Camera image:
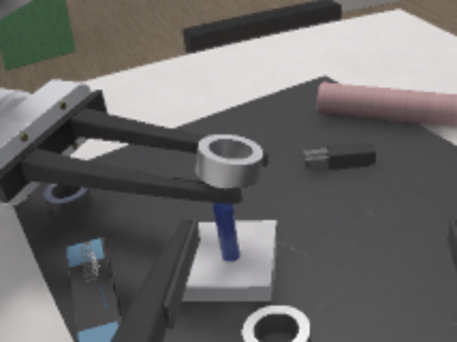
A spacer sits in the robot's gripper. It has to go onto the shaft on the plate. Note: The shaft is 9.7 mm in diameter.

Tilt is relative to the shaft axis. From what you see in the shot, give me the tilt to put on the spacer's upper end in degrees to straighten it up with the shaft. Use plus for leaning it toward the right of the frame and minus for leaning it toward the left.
-15°

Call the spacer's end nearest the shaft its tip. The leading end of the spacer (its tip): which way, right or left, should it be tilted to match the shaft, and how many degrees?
Right, 15°

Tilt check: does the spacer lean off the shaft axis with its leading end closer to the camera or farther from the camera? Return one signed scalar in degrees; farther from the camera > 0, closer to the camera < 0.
-3
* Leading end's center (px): (227, 173)
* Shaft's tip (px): (222, 206)
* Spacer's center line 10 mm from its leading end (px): (230, 154)
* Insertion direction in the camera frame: [0.03, 0.84, 0.54]
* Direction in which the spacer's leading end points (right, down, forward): [-0.20, 0.87, 0.44]
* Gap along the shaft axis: 18.2 mm
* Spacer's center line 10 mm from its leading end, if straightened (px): (224, 155)
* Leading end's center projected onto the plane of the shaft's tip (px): (231, 205)
